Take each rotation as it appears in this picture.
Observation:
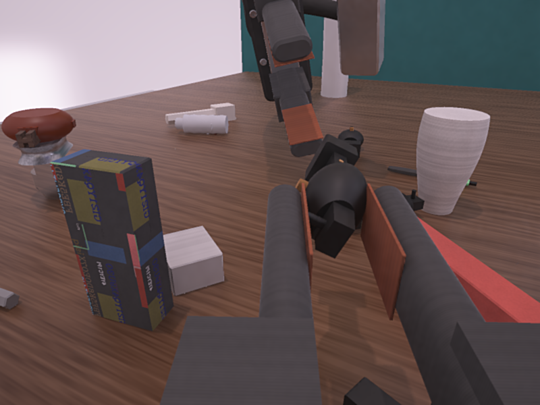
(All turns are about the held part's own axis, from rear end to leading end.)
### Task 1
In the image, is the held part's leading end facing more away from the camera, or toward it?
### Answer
Away
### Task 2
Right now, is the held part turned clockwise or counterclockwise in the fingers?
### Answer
Clockwise
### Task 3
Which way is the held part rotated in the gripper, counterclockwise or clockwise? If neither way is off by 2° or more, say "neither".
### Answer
Clockwise
